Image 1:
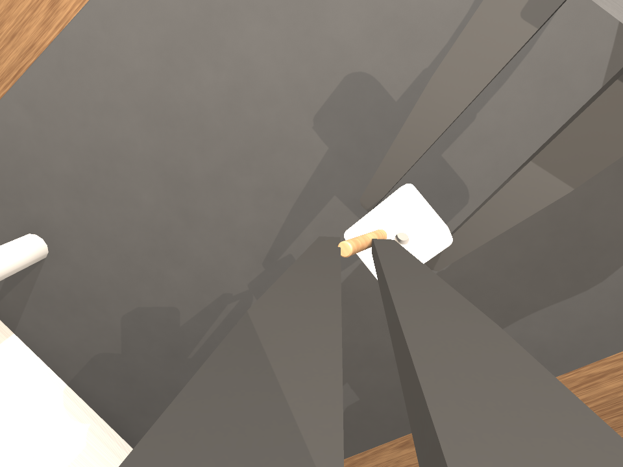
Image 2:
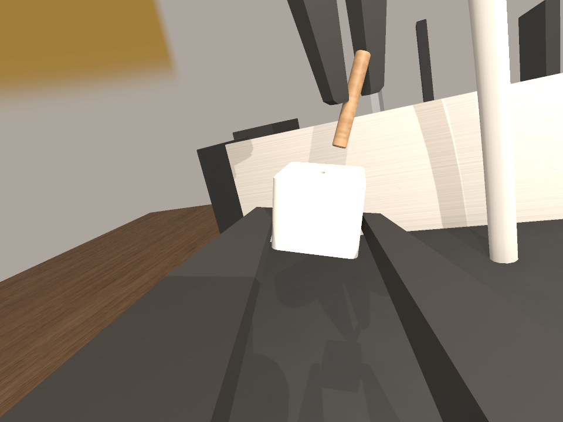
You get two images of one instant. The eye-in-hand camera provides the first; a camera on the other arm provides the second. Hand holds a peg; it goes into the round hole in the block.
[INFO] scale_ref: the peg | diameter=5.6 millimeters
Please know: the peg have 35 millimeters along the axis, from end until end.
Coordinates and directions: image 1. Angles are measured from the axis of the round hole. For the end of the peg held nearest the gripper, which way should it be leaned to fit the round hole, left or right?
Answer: right

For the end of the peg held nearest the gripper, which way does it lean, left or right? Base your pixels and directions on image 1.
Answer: left

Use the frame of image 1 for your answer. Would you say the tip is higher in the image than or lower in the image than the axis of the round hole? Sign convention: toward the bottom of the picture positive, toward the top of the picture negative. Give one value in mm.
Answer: -3
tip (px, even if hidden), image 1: [381, 235]
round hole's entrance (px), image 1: [401, 239]
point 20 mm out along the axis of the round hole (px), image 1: [398, 248]
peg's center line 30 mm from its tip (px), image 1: [350, 247]
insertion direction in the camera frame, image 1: [0.29, -0.15, 0.94]
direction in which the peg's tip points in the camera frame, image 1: [0.51, -0.12, 0.85]
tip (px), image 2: [338, 147]
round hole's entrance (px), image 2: [317, 172]
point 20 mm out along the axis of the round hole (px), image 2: [320, 118]
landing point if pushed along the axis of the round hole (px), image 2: [336, 171]
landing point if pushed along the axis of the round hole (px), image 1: [383, 232]

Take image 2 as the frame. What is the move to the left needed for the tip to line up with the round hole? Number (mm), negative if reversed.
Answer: 8

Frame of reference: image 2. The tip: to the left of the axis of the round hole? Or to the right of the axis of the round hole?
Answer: right
